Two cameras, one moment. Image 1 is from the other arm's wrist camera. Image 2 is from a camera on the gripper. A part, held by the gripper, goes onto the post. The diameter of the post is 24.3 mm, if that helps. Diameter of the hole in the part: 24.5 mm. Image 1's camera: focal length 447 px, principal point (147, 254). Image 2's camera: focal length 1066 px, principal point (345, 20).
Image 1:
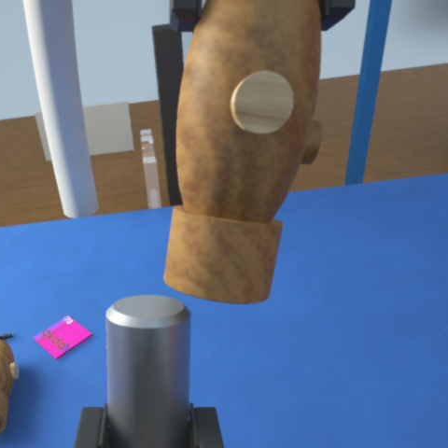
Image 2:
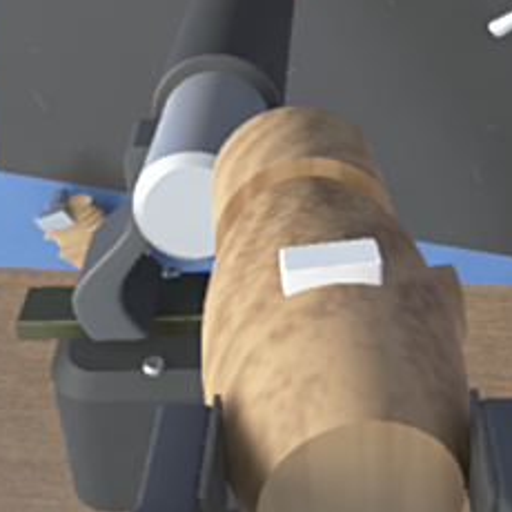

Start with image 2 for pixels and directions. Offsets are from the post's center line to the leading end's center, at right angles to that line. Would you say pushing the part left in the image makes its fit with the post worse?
No
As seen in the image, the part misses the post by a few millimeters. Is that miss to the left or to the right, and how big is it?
To the right, 18.3 mm
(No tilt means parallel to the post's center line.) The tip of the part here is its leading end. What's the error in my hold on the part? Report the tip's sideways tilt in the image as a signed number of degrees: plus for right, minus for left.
-7°
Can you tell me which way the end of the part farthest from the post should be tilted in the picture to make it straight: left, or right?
Left
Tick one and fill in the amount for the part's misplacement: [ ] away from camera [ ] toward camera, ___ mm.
Toward camera, 11.5 mm
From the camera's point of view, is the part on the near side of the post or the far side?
The near side.
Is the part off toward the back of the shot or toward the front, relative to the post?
Toward the front
